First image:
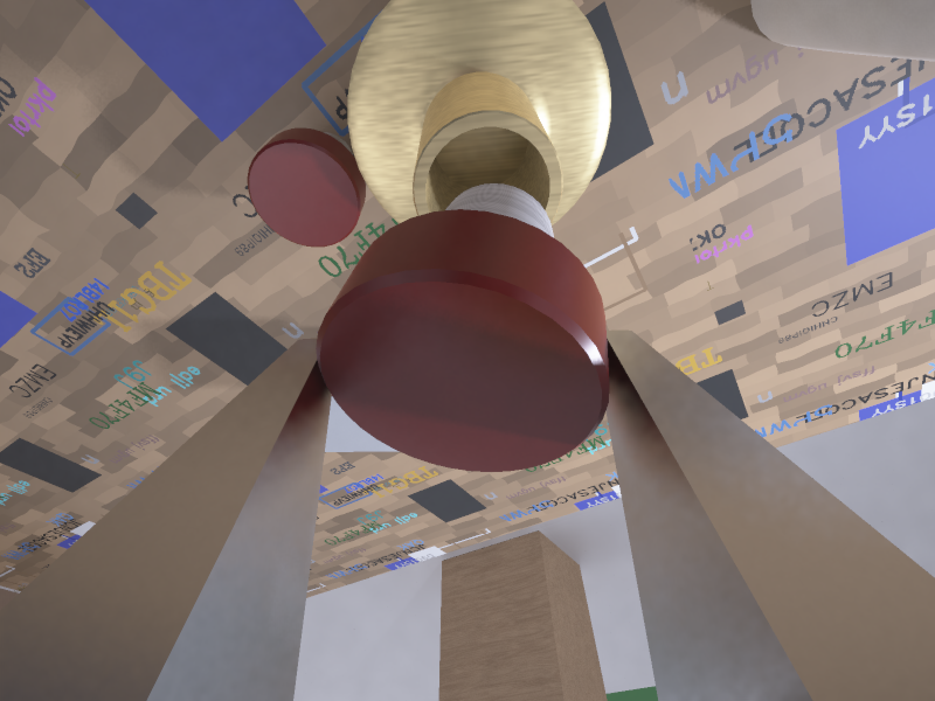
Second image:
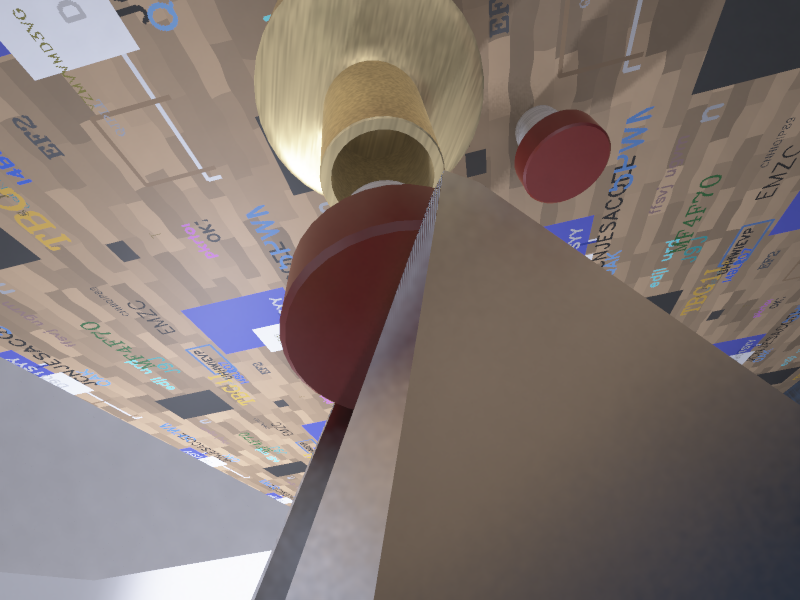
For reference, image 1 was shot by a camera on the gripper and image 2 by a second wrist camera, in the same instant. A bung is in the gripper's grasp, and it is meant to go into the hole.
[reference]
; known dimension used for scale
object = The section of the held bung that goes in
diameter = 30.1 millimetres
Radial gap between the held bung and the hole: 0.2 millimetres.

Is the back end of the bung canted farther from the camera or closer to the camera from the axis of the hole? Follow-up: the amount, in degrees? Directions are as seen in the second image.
12° closer

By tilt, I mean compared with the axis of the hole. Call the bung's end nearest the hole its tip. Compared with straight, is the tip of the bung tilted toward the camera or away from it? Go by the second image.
The tip is tilted 12° away from the camera.

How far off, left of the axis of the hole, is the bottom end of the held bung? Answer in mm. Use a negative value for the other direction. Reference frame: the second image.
+1.2

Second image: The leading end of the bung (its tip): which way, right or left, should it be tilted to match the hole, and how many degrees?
Right, 2°

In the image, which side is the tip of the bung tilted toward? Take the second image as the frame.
Left
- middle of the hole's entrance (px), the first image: [487, 194]
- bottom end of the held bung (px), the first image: [495, 238]
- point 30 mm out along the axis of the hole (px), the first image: [496, 255]
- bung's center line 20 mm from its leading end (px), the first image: [481, 295]
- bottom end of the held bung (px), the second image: [385, 225]
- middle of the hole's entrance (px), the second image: [383, 181]
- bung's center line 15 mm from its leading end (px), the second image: [391, 254]
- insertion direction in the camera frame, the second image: [-0.11, -0.75, 0.65]
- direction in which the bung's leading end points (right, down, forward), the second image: [-0.12, -0.60, 0.79]
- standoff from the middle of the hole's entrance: 20.9 mm
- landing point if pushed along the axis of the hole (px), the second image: [379, 182]
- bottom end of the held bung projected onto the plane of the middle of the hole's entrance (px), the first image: [490, 198]

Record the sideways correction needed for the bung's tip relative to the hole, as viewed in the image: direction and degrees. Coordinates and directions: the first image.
Left, 12°

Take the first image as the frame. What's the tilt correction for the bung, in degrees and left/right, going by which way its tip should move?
12° left
